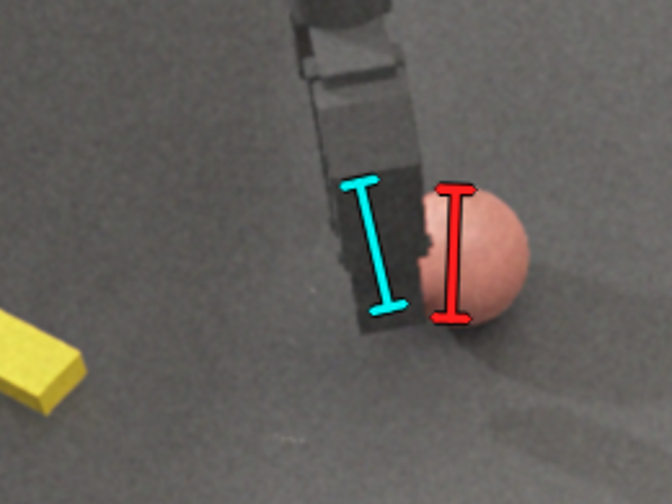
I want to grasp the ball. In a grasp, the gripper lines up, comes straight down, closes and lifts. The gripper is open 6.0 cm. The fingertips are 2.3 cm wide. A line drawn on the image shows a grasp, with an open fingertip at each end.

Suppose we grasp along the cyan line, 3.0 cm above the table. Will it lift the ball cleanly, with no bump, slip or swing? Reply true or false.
false
